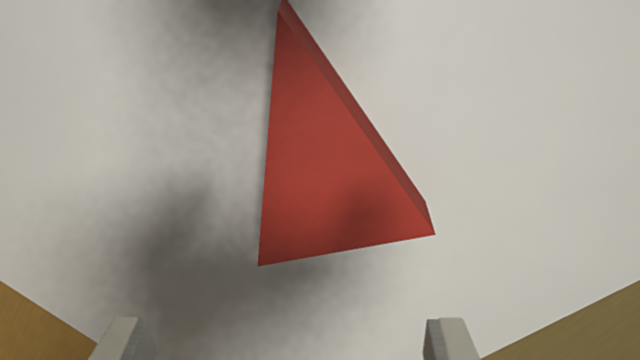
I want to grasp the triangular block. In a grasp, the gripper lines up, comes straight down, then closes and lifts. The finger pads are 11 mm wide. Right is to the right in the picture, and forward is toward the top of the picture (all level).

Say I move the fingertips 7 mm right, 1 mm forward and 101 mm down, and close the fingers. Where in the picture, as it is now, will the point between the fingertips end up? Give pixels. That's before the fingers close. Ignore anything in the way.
(325, 136)

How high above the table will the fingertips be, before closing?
13 mm

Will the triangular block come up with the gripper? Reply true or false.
true

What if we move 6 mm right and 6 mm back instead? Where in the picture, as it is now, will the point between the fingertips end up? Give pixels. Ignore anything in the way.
(313, 353)

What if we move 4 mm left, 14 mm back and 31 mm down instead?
(282, 284)

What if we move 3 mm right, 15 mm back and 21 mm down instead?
(306, 313)

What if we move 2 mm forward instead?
(287, 330)
